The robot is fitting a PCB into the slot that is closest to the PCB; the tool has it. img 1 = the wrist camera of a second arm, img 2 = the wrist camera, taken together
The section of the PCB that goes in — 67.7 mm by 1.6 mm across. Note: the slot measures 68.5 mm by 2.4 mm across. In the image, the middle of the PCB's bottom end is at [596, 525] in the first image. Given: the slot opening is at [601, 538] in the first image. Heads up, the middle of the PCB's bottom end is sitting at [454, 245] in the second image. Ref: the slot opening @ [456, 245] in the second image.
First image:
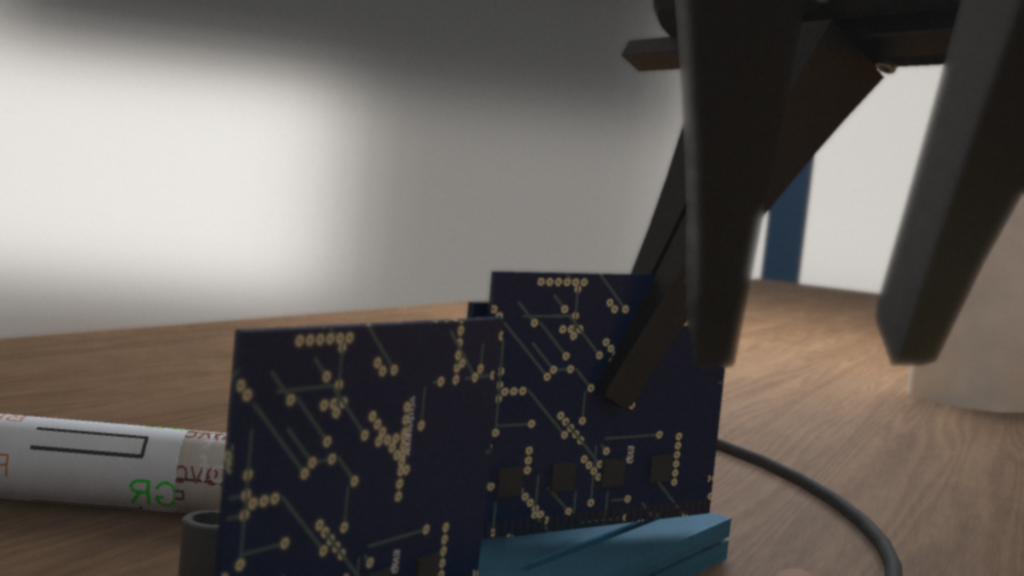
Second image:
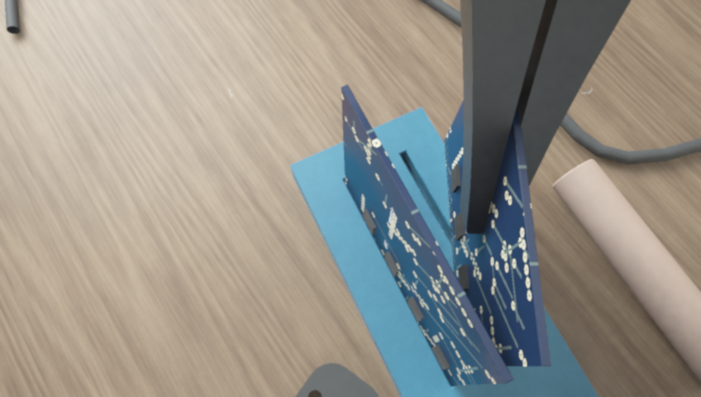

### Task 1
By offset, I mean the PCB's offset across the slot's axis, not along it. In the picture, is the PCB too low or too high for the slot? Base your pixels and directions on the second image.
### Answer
It's too low in the picture.

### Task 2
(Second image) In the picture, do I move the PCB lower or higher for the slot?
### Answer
Move it higher in the picture.

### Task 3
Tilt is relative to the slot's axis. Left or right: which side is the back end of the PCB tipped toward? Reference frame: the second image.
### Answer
Right

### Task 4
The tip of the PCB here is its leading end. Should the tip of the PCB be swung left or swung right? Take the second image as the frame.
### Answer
It should be swung right.

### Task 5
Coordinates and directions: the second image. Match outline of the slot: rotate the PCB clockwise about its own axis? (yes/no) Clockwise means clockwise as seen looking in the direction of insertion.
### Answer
No

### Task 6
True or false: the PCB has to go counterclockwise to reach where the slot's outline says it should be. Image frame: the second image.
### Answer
True.

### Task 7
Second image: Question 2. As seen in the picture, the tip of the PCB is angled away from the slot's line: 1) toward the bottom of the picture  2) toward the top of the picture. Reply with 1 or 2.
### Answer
2

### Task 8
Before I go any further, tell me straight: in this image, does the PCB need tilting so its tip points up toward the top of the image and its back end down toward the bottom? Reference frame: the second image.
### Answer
No

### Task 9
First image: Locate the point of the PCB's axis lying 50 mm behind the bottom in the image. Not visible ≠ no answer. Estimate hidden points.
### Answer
[616, 316]

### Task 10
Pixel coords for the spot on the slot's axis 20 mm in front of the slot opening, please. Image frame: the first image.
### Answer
[610, 454]

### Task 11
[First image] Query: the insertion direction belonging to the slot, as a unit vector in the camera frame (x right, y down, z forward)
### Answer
[-0.10, 0.99, 0.08]

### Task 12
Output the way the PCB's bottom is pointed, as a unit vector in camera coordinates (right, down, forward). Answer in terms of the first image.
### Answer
[-0.08, 0.99, 0.12]

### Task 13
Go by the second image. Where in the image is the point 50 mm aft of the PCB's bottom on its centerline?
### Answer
[507, 191]

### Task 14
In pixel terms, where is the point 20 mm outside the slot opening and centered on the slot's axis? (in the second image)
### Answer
[470, 225]

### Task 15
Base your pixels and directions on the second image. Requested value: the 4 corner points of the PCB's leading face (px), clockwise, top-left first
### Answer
[444, 143], [449, 143], [465, 361], [460, 361]

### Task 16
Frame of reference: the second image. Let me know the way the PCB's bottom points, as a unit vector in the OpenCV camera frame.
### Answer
[-0.02, 0.31, 0.95]

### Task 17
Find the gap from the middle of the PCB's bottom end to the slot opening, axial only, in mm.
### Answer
2.7 mm

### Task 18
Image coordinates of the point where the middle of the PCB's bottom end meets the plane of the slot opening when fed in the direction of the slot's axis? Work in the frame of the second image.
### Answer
[452, 247]

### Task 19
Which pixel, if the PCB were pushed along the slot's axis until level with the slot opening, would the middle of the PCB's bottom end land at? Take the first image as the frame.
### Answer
[595, 537]

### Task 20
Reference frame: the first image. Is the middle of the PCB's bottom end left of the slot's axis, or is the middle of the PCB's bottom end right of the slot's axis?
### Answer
Left

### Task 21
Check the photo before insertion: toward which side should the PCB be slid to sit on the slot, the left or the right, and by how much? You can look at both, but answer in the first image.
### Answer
The right, 1.3 mm
